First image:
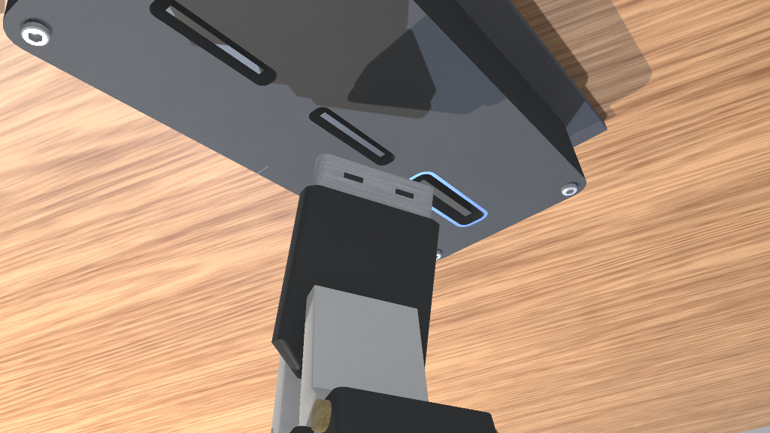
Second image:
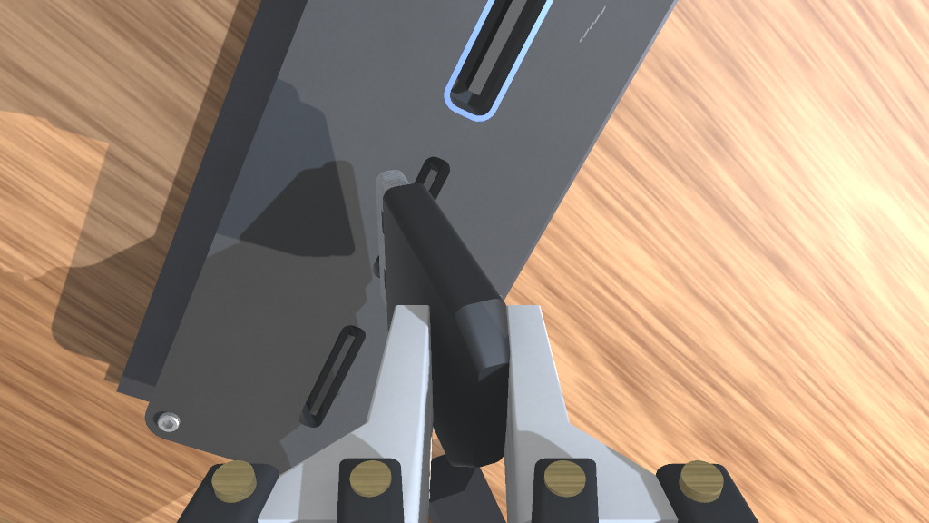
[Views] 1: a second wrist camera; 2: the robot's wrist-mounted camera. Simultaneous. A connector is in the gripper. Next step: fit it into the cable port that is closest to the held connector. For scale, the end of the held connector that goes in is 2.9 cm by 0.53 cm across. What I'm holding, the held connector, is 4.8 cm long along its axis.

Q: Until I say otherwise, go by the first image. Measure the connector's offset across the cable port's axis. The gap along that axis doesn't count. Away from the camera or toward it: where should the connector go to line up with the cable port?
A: Away from it

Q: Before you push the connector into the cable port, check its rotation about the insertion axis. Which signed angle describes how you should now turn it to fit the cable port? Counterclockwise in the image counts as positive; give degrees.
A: -27.2°

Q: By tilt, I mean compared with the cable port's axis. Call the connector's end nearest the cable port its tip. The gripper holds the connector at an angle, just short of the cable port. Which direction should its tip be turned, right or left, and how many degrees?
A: Left, 16.5 degrees

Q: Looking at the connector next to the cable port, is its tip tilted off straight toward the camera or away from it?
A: Its tip is tilted off toward the camera.

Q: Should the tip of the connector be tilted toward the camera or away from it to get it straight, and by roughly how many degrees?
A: Away from the camera, 9.8°

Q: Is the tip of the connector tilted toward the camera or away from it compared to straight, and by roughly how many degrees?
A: Toward the camera, 9.8°

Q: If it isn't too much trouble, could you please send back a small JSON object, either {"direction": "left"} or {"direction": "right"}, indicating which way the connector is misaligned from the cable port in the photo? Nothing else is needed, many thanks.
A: {"direction": "right"}

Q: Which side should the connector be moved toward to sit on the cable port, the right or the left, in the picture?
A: left

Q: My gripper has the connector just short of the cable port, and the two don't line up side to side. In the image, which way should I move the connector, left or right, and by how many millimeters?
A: Left, 3.9 mm
